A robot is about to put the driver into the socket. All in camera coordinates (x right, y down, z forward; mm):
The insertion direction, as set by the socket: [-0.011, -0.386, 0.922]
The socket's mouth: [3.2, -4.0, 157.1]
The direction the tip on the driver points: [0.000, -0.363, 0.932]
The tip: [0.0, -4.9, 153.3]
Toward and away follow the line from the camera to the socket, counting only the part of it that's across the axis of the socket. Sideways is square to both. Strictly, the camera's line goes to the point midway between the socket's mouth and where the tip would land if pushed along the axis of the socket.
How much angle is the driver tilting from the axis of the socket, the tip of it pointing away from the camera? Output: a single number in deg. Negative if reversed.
+1
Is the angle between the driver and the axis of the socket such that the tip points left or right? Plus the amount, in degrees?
Right, 1 deg
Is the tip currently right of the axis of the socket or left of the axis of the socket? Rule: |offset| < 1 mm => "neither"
Left
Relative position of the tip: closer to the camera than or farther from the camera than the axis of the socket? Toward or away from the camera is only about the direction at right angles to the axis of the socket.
Closer
